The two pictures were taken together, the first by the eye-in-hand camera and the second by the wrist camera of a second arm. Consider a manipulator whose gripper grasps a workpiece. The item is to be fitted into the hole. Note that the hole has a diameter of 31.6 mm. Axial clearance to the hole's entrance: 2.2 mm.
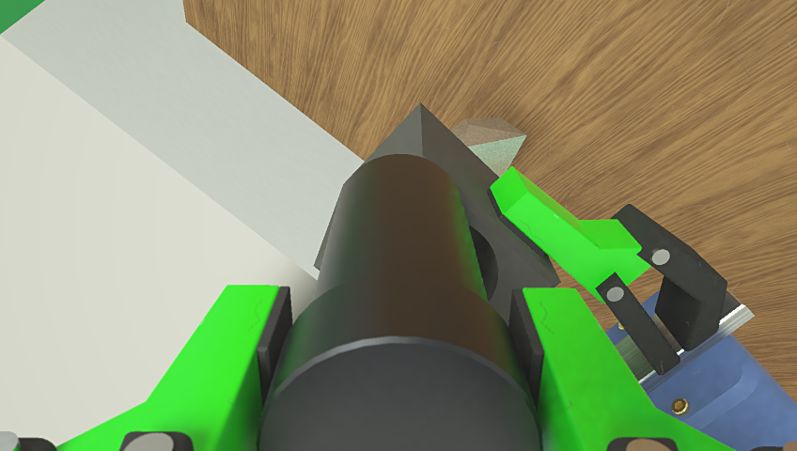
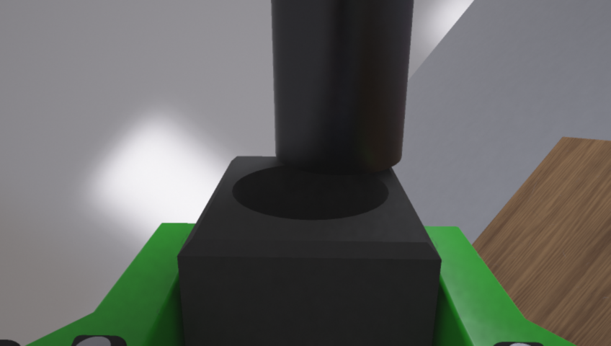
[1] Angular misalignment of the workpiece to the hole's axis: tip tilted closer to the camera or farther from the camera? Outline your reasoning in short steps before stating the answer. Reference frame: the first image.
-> If it were straight, the workpiece would be seen about 21° from end-on
It's seen about 23° from end-on
Its back end leans 23 - 21 = 2° farther from the camera, so its tip points closer to the camera
Answer: closer
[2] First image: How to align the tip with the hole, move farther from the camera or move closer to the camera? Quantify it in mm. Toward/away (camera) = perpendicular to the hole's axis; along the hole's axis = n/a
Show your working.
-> The first image: tip at [400, 214], hole at [435, 275]
The second image: tip at [338, 152], hole at [310, 187]
Let g be the gap along the axis, d the offset away from the first image's camera, and s the offset to the right in the first image
s ≈ -8.5 mm
In the first image it looks -14.9 mm out along the axis: 0.45 g + 0.89 d + 0.06 s = -14.9
In the second image it looks 8.5 mm out along the axis: 0.94 g - 0.25 d - 0.25 s = 8.5
Solving: g = 2.2 mm, d = -17.3 mm
Answer: 17.3 mm farther
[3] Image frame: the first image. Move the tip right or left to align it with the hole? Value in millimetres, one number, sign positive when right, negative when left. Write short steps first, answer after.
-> Tip at [400, 214], hole at [435, 275]
Gap along the axis ≈ 2.2 mm
Pushed straight in, it lands at [400, 211]
Its miss has a component of 34.2 px left
Scale that way ≈ 4.05 px/mm
Offset = 34.2 / 4.05 = 8.4 mm
Answer: 8.4
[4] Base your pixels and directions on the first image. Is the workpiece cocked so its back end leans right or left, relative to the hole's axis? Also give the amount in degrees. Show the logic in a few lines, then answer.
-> Tip at [400, 214]
50 mm back along its center line: [399, 336]
If it were straight, that would be at [392, 326]
The difference has a component of 6.8 px right
At about 6.24 px/mm, that's 6.8 / 6.24 = 1.1 mm
Its back end leans asin(1.1 / 50) = 1° that way, so its tip points left
Answer: 1° right
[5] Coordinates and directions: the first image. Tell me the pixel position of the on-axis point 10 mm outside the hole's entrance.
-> [436, 294]
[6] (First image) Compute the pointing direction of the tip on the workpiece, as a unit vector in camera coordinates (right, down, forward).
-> [0.00, -0.41, 0.91]
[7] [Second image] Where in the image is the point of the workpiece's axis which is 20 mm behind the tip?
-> [340, 68]
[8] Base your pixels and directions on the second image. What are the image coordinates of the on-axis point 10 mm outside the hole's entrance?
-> [310, 140]
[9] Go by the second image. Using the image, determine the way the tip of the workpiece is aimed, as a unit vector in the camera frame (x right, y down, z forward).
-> [0.00, 0.93, 0.36]
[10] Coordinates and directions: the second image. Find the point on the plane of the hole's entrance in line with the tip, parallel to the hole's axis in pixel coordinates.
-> [337, 161]
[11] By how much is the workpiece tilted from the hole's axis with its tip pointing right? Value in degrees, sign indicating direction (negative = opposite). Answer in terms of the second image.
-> 1
